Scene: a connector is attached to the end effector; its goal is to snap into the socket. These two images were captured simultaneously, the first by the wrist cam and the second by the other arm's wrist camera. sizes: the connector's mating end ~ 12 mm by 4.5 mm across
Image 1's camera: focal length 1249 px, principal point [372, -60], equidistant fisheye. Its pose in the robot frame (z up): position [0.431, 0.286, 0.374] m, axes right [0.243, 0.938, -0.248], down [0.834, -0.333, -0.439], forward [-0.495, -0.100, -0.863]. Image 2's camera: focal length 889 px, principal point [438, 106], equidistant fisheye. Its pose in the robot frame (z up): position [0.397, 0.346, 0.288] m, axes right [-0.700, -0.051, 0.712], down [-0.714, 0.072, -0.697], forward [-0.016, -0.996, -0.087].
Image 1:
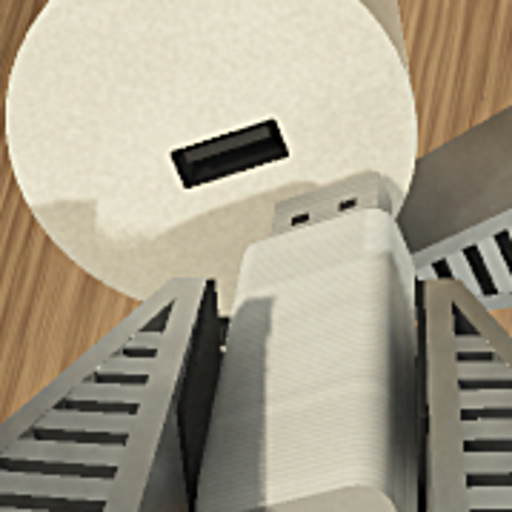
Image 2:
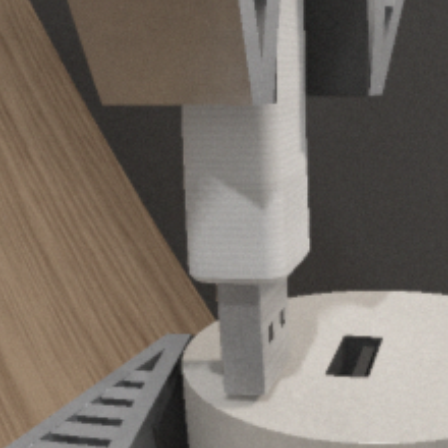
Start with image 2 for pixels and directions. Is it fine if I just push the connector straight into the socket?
No. Swing the connector's rear end 4 deg closer to the camera, pivoting on its tip. Move the connector 11 mm right and 7 mm farther from the camera. Then slide it straight in.
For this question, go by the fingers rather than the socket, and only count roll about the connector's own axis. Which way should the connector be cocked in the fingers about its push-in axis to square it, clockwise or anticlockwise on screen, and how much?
clockwise, 20°
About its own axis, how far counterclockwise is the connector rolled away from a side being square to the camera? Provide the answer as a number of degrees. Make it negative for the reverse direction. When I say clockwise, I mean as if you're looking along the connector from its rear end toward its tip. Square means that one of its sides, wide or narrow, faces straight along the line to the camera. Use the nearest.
-15
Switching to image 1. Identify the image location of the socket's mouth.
[229, 154]
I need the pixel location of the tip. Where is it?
[333, 202]
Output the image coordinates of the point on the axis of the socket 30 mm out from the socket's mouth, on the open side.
[203, 299]
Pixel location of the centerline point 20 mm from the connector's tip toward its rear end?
[324, 307]
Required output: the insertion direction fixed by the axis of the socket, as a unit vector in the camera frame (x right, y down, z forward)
[-0.03, -0.26, 0.97]
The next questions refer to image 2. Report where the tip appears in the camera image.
[259, 375]
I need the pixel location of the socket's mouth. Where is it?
[355, 355]
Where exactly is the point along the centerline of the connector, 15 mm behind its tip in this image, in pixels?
[251, 237]
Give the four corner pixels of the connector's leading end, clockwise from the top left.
[252, 356], [291, 358], [266, 396], [223, 394]
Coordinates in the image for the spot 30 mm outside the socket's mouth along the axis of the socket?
[354, 91]
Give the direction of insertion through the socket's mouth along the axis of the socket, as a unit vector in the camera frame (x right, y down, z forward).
[-0.02, 0.99, 0.11]
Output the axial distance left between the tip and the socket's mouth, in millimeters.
1
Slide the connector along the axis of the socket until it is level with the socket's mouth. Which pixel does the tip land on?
[259, 380]
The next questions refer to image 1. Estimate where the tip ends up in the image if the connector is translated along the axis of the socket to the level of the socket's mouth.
[333, 200]
